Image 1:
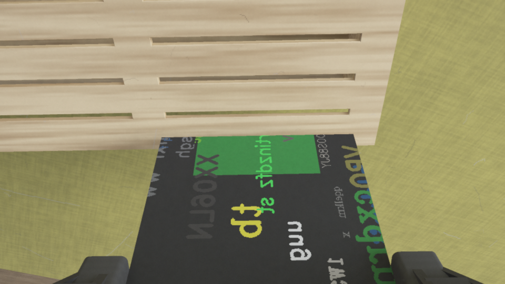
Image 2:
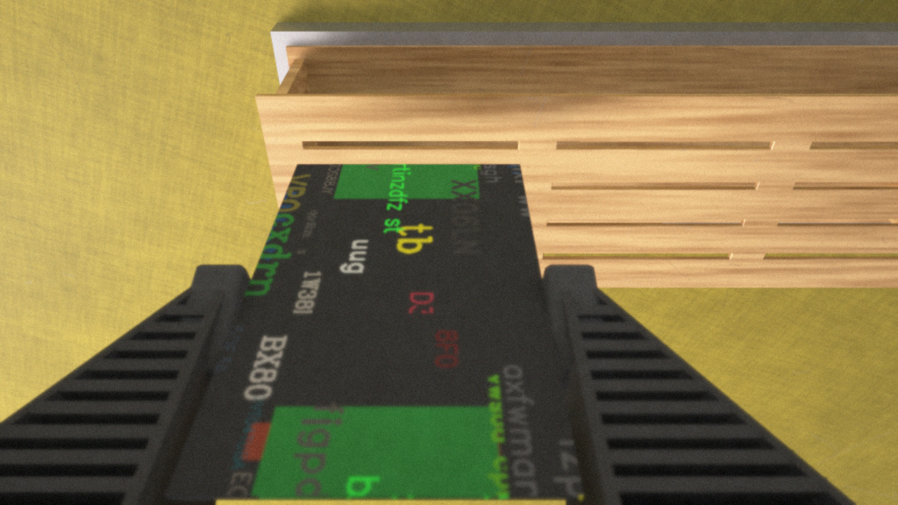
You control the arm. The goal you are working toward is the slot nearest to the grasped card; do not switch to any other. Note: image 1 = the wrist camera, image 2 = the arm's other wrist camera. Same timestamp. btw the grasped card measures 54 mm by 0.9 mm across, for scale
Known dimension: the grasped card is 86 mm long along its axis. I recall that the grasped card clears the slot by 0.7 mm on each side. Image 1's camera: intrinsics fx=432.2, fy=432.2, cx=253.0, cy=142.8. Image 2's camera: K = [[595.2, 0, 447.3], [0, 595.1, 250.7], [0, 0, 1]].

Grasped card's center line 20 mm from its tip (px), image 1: [258, 188]
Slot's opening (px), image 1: [256, 113]
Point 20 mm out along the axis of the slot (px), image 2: [406, 186]
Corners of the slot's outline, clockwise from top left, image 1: [164, 112], [349, 109], [348, 115], [166, 118]
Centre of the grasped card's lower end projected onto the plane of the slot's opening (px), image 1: [256, 114]
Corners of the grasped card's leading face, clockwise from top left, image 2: [303, 163], [514, 163], [514, 166], [303, 166]
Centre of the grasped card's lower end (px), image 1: [257, 136]
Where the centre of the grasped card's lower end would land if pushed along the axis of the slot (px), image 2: [410, 144]
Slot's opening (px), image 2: [410, 145]
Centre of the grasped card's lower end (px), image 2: [408, 165]
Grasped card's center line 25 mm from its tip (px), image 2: [402, 224]
